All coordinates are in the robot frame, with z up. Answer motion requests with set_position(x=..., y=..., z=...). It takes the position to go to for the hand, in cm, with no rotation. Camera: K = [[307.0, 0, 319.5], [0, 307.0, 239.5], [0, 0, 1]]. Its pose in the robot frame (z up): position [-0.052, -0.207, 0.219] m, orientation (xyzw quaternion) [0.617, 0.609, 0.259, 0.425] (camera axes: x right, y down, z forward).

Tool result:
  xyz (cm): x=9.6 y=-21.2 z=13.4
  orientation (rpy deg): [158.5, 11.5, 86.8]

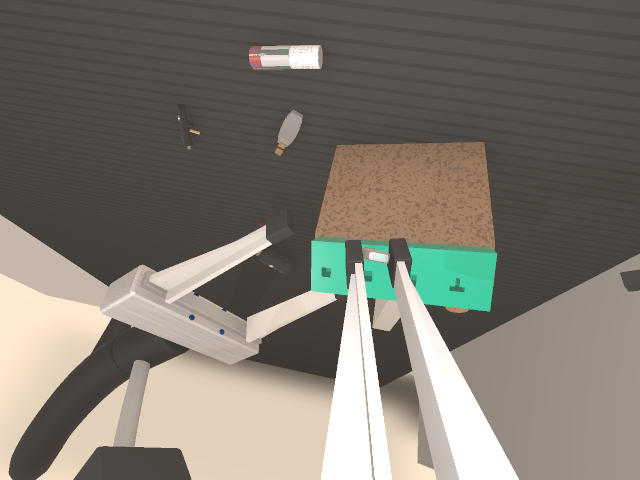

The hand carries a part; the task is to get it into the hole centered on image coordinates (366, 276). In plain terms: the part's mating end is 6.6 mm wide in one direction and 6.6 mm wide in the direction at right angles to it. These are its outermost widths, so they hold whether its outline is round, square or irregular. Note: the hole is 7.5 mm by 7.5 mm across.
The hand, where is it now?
x=9.6 y=-21.2 z=13.4
